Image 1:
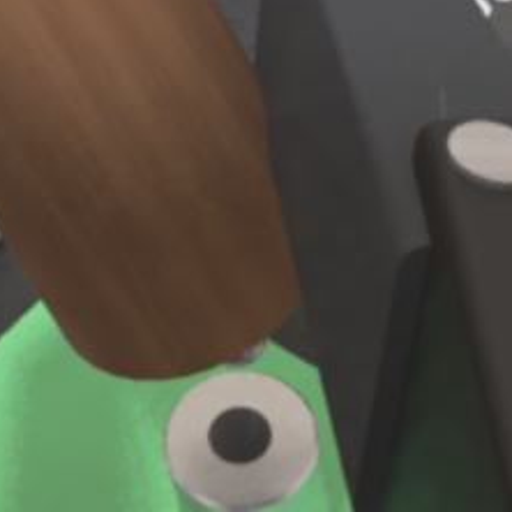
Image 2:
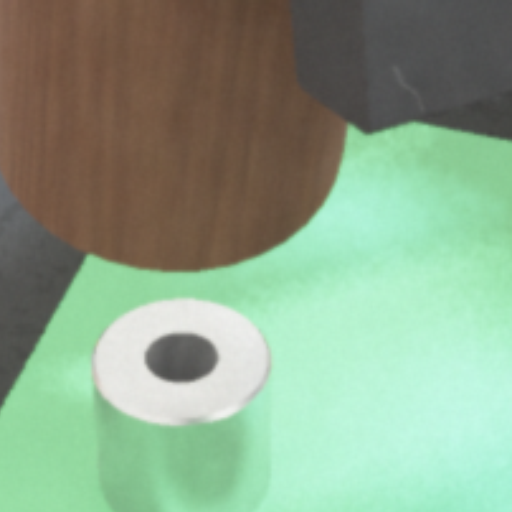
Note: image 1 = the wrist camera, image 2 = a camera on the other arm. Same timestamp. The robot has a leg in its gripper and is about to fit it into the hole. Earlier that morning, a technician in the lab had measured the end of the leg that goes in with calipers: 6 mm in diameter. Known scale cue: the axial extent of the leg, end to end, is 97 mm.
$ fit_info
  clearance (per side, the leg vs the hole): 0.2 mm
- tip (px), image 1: [241, 342]
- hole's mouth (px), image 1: [239, 434]
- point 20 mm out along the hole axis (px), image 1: [207, 293]
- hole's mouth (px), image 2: [181, 357]
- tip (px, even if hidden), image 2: [157, 237]
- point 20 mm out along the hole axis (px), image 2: [175, 166]
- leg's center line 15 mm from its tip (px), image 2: [169, 112]
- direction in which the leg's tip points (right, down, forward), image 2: [-0.09, 0.44, 0.89]
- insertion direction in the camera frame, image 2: [0.01, 0.63, 0.78]
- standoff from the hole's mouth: 11.9 mm
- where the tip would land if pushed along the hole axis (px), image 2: [161, 346]
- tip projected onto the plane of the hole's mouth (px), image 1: [258, 423]
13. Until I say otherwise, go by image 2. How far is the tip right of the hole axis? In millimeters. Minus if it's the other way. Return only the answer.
-1.7
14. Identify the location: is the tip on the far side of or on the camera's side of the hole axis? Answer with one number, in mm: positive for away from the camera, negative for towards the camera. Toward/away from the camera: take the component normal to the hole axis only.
1.5
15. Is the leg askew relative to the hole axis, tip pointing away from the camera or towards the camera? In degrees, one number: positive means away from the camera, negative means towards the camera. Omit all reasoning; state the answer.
13
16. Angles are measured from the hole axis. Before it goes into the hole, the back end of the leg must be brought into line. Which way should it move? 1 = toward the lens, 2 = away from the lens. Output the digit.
2
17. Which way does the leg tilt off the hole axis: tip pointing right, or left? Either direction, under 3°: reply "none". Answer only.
left
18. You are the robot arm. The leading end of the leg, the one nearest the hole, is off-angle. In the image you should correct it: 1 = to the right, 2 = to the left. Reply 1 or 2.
1
